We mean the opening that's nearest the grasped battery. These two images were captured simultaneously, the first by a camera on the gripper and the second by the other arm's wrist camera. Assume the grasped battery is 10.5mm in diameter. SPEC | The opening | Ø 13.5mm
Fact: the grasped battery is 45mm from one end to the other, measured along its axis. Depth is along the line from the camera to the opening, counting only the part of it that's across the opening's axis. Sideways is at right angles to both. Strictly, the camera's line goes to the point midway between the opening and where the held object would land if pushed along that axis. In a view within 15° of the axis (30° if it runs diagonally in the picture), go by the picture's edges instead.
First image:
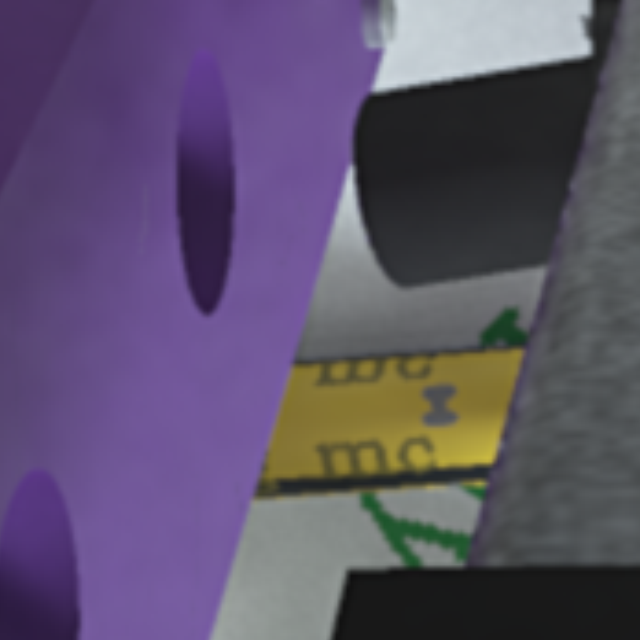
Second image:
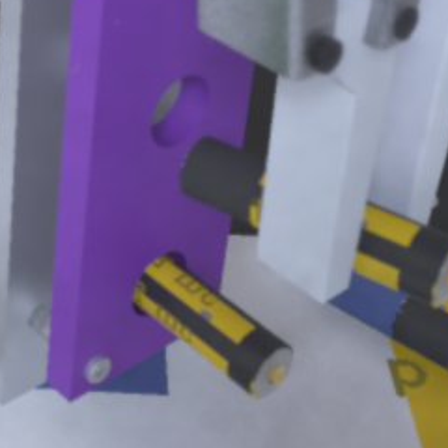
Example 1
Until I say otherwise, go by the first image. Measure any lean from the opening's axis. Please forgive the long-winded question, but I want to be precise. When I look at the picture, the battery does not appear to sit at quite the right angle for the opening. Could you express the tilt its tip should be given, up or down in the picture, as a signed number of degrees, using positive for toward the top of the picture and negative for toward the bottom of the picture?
+8.4°
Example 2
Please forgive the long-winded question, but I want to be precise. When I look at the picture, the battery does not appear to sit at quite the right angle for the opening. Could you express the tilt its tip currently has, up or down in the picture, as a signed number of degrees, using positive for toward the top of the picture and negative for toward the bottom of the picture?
-8.4°
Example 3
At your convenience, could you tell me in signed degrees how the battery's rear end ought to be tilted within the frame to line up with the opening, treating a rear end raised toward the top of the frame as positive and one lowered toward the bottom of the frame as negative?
-8.4°
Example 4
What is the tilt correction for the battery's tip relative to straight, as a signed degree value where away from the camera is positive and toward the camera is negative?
-8.1°
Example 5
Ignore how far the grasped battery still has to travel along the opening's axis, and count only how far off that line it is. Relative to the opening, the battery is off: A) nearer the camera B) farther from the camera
B
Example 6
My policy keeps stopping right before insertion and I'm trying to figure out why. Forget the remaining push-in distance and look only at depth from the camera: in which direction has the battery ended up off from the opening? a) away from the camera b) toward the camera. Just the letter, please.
a
